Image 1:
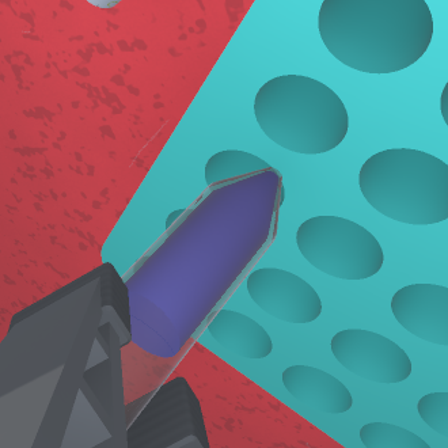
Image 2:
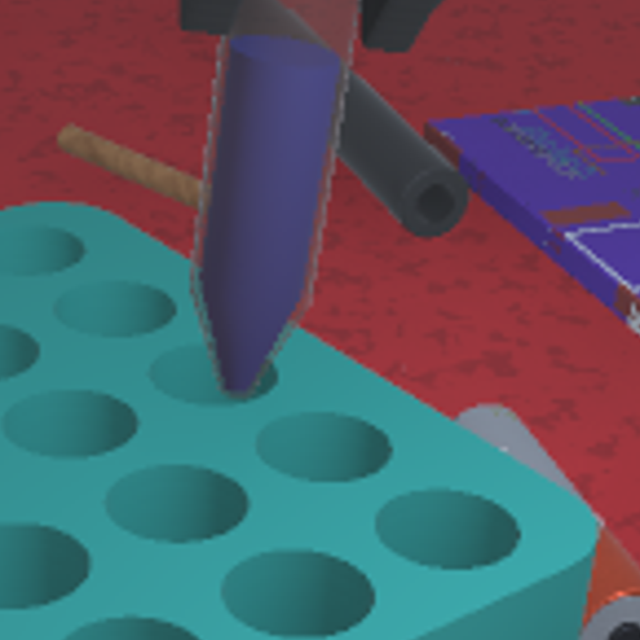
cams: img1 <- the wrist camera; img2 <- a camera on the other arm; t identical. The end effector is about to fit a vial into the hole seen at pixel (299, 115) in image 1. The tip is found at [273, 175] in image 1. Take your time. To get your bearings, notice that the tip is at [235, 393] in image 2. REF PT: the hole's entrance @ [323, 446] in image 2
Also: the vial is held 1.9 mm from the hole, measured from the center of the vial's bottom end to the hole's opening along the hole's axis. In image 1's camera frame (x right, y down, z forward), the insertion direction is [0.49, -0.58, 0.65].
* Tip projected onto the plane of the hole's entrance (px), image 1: [276, 169]
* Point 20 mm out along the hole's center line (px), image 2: [334, 293]
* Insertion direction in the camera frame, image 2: [-0.04, 0.79, 0.62]
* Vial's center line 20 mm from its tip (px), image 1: [217, 239]
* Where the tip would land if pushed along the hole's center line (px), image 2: [234, 406]

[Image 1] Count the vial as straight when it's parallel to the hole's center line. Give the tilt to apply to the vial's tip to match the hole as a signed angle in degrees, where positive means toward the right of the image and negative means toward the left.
-8.2°

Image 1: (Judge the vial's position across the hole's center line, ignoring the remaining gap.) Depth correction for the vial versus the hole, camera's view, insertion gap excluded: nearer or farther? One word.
nearer

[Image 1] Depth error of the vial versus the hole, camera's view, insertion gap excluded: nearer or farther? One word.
farther
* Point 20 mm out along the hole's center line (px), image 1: [259, 188]

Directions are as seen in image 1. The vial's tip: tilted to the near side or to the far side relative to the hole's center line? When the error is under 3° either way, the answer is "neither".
neither
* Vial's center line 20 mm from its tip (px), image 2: [258, 236]
